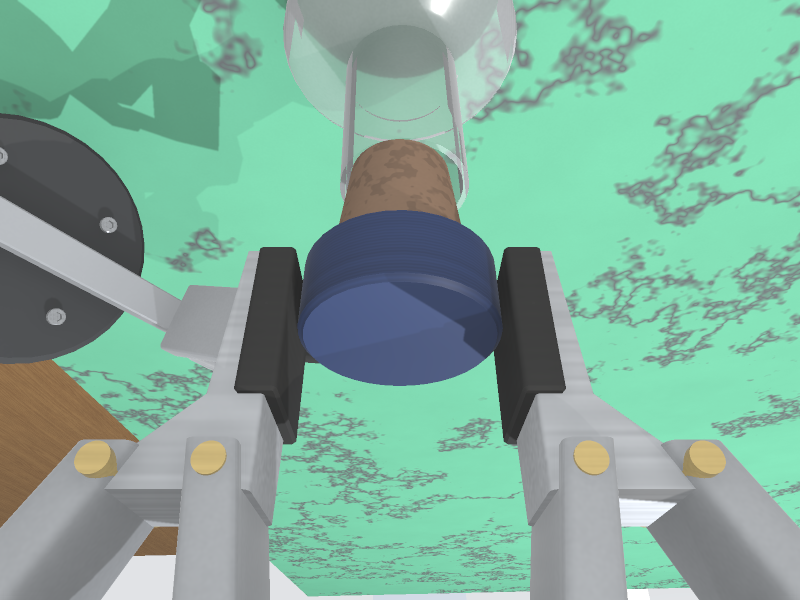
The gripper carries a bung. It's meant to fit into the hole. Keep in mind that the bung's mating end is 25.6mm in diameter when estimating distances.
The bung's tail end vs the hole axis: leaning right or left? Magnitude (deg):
Left, 1.0°

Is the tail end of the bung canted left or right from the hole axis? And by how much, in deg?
Left, 1.0°

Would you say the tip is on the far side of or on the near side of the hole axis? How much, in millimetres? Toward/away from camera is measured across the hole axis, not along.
Near side, 4.6 mm

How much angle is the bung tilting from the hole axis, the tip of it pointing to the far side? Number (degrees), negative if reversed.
1.7

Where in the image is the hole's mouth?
(404, 189)

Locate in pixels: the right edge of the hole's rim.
(462, 187)

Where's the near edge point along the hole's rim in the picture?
(403, 143)

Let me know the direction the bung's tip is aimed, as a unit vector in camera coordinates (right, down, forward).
[0.00, -0.81, 0.59]

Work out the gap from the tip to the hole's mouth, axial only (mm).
1.4 mm

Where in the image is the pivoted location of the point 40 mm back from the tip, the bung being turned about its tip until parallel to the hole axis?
(404, 337)

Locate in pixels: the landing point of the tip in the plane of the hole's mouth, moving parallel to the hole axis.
(399, 174)

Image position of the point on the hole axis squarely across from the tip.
(404, 193)
